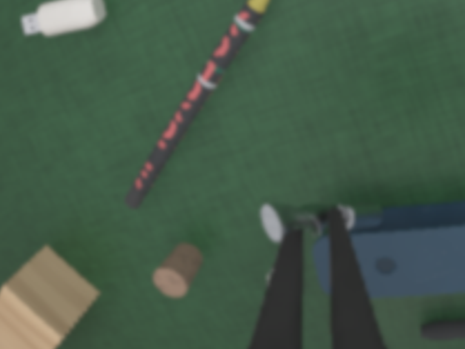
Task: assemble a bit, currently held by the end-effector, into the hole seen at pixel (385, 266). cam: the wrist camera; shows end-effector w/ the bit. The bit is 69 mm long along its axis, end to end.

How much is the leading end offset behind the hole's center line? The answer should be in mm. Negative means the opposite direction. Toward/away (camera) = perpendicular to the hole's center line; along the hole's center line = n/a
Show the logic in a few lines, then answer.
Leading end at (372, 214), hole at (385, 266)
Gap along the axis ≈ 25.9 mm
Pushed straight in, it lands at (379, 176)
Its miss has a component of 87.9 px toward the viewer
Scale that way ≈ 2.21 px/mm
Offset = 87.9 / 2.21 = 39.8 mm
So: -39.8
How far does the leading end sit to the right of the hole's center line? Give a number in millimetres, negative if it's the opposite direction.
-7.4
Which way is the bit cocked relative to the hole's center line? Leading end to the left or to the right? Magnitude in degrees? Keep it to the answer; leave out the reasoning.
Right, 14°
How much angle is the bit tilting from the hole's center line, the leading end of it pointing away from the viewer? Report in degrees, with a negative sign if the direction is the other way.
+28
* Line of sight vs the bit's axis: 16°
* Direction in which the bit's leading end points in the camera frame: [0.37, 0.20, 0.91]
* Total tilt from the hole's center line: 31°
